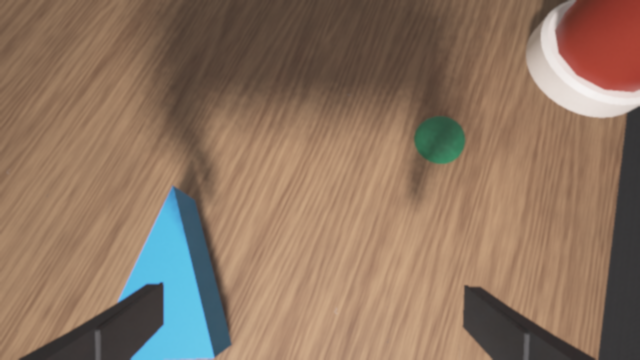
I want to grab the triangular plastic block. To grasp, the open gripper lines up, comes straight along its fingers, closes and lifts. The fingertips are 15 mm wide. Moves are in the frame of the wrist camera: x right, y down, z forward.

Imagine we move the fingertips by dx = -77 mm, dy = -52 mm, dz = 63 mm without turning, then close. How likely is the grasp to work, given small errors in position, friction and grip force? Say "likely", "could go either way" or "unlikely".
unlikely

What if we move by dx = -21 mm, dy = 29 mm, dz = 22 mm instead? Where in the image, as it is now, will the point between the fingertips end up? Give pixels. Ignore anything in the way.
[265, 353]

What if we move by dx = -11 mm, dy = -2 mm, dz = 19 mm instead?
[289, 281]
